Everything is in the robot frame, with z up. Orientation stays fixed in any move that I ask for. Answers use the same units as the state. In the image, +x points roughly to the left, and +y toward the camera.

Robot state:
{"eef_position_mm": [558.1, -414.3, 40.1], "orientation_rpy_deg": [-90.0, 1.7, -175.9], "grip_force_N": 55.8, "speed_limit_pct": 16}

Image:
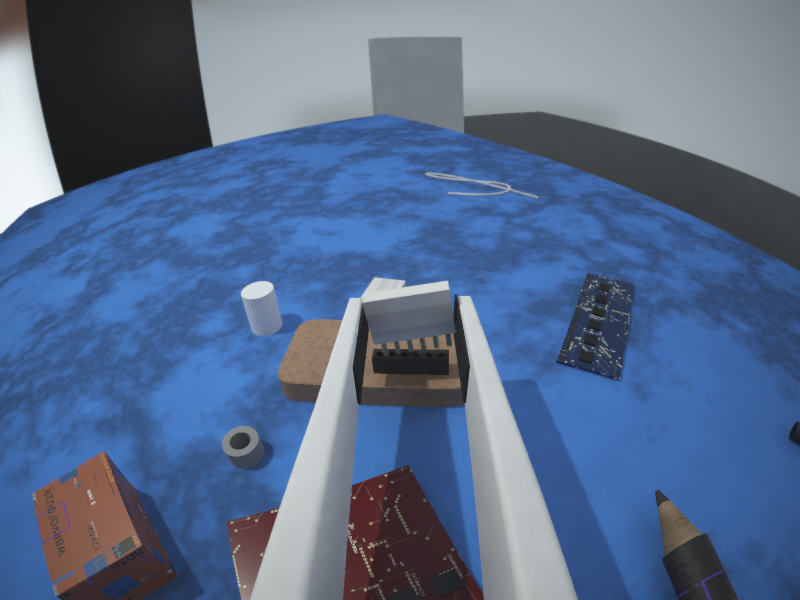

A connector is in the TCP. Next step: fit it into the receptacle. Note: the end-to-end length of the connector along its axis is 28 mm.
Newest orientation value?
[-90.0, 1.7, -175.9]
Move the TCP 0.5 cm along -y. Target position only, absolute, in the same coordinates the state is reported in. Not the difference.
[558.1, -419.3, 40.1]
